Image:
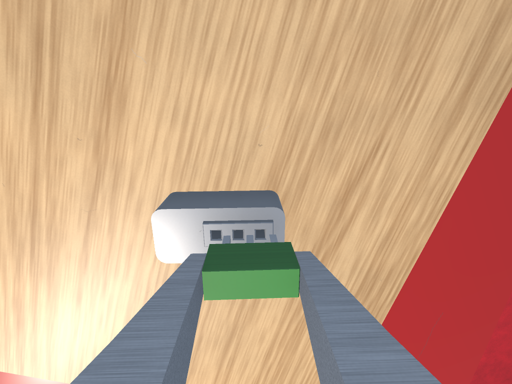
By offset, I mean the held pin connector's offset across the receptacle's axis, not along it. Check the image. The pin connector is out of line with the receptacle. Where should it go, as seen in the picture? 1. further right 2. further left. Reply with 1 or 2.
2
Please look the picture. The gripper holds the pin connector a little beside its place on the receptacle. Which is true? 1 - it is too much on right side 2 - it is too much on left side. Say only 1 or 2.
1
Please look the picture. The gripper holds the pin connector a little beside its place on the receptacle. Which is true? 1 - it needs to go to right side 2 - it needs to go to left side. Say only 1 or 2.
2
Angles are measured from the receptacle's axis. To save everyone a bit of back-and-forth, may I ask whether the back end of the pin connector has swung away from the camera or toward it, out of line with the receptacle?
Toward
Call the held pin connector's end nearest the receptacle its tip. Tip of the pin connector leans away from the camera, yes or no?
Yes
